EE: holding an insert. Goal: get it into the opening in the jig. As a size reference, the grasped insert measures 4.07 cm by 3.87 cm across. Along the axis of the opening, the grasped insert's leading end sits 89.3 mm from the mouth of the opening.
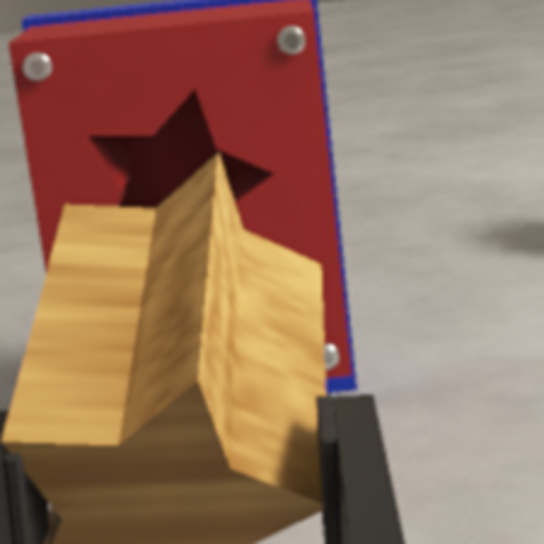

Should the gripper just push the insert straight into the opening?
No. Swing the insert's tail end 16° toward the top of the picture, pivoting on its leading end. Twist it 4° counterclockwise, as seen from its tail end. Shift the insert 6.5 mm left and 5.7 mm toward the bottom of the picture. Then guide it straight in.
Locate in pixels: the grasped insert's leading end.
(185, 270)
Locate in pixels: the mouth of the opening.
(176, 184)
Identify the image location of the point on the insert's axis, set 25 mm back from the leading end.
(174, 362)
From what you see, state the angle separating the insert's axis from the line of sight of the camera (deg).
32°
